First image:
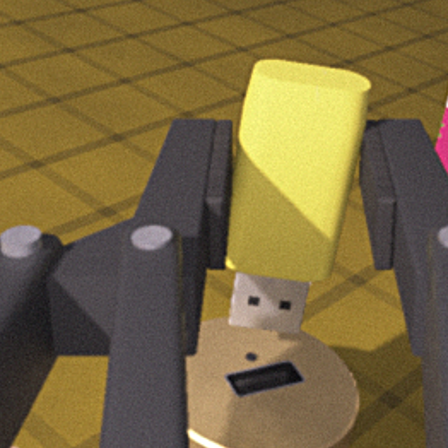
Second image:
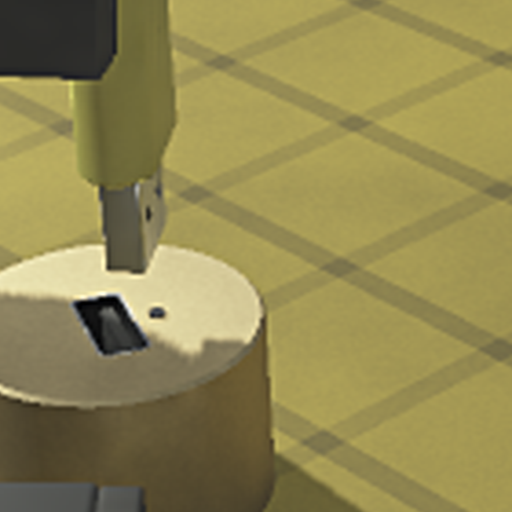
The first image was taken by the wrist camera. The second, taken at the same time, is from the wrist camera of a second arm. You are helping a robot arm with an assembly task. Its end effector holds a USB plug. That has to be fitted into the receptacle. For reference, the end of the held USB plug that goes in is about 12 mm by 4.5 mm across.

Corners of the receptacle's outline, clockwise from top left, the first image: (225, 375), (290, 361), (304, 380), (238, 396)
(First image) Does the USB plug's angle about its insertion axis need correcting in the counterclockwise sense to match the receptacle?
Yes.
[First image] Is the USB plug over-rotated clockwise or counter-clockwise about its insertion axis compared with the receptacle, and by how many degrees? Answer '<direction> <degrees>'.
clockwise 28
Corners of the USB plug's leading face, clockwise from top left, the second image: (127, 220), (167, 221), (146, 275), (105, 273)
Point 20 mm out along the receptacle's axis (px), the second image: (94, 163)
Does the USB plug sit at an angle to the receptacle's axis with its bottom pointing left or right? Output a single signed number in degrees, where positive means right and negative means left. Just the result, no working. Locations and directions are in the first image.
0
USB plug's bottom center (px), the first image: (264, 322)
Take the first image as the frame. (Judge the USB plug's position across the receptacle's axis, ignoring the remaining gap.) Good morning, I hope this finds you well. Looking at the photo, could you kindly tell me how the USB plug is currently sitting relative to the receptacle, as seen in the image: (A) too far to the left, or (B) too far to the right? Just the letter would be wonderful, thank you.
A
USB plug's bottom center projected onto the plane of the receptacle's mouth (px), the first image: (256, 363)
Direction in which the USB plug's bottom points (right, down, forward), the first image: [-0.16, 0.89, 0.42]
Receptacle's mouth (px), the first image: (265, 378)
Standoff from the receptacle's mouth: 9 mm
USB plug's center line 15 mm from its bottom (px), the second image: (126, 124)
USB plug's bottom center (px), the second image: (137, 247)
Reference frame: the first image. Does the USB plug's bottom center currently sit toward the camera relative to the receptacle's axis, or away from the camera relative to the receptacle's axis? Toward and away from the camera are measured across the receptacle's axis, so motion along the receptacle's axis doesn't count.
Away
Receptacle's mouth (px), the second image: (110, 324)
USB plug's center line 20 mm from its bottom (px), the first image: (283, 223)
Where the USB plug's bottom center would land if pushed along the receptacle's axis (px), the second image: (143, 318)
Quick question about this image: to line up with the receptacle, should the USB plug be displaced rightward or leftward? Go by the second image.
It should be displaced leftward.
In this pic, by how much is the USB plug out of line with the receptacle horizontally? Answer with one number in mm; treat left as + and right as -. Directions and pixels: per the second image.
-4 mm
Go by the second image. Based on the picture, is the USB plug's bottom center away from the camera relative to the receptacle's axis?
Yes
